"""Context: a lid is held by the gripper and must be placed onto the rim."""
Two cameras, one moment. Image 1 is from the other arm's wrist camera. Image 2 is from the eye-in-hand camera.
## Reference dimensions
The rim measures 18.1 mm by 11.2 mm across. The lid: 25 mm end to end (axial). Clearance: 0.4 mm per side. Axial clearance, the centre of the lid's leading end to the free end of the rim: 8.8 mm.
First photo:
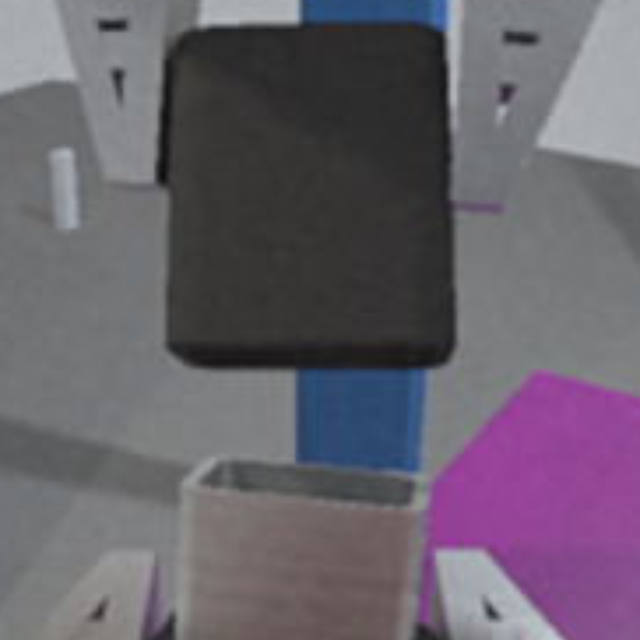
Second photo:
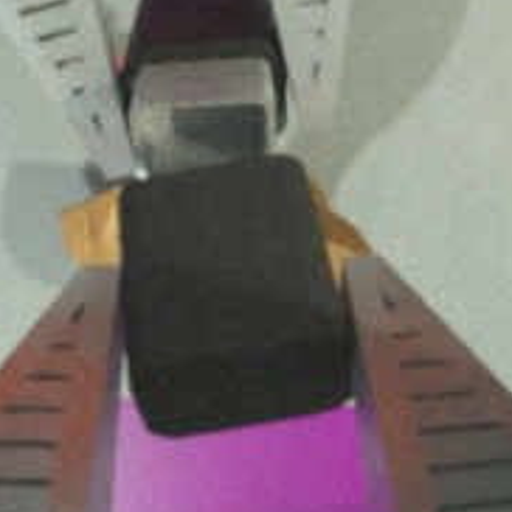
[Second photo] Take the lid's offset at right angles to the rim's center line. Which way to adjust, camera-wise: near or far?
Near.

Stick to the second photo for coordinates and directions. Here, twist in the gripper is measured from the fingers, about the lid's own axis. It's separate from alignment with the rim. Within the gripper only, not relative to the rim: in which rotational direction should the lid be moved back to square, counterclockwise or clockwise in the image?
Clockwise

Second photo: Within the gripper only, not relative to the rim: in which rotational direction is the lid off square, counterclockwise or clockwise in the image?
Counterclockwise

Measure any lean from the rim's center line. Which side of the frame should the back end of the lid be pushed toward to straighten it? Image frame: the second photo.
Left

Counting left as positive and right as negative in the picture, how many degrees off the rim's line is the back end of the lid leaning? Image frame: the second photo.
-7°

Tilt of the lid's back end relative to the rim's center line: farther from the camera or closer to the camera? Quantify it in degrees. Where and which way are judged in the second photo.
14° farther

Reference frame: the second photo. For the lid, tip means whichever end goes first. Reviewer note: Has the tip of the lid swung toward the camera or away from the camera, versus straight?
The tip has swung 14° toward the camera.

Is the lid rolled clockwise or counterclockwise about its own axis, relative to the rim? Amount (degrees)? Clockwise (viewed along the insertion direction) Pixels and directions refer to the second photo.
5° counterclockwise

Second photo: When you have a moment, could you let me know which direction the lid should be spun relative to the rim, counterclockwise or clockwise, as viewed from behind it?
Clockwise

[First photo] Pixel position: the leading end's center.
[312, 358]

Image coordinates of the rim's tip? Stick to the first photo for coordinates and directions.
[310, 481]

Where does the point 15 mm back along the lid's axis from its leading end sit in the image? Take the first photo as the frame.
[313, 176]

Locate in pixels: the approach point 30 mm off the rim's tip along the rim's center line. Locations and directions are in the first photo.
[338, 82]

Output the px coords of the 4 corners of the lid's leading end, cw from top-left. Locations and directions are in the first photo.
[155, 345], [461, 343], [445, 371], [190, 371]

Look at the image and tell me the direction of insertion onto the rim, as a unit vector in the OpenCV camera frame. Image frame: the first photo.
[-0.07, 0.98, 0.18]

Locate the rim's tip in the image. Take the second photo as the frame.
[204, 141]

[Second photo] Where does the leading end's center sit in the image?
[215, 209]

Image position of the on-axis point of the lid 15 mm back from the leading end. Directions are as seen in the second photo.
[232, 310]

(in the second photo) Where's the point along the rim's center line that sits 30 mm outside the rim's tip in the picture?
[201, 289]

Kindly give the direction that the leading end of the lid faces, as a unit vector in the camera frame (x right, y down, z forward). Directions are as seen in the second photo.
[-0.12, -0.66, 0.74]

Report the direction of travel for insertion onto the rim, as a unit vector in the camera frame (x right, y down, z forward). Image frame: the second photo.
[-0.01, -0.46, 0.89]

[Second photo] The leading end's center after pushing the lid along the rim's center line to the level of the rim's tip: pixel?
[215, 172]

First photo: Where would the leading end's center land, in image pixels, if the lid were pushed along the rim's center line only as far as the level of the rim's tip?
[305, 467]

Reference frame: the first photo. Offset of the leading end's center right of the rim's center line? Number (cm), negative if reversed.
-0.05
